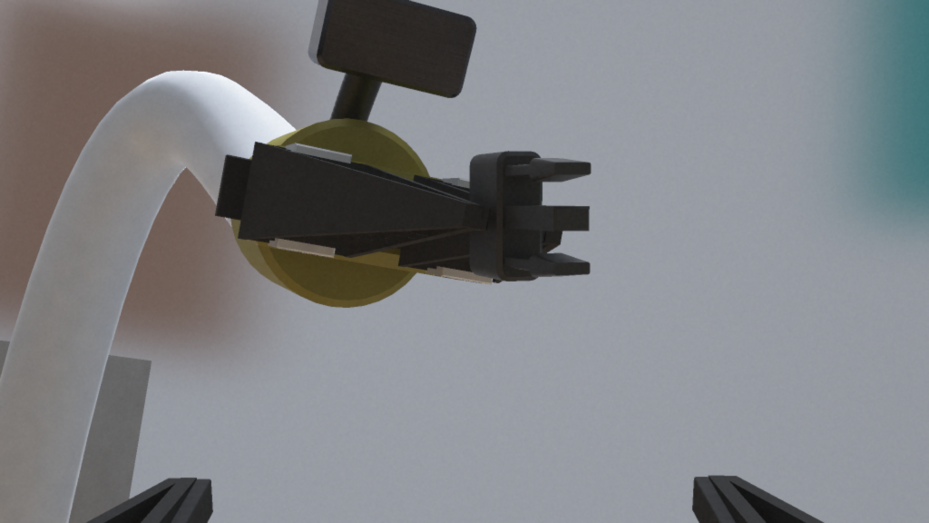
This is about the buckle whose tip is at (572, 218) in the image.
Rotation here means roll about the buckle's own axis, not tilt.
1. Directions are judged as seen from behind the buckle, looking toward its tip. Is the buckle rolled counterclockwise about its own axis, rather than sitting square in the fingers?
No
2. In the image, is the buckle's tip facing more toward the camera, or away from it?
Toward
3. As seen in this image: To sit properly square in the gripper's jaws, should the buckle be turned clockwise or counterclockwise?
Clockwise
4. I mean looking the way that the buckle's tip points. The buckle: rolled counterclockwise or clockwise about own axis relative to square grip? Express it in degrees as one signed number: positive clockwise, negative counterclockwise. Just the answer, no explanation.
+11
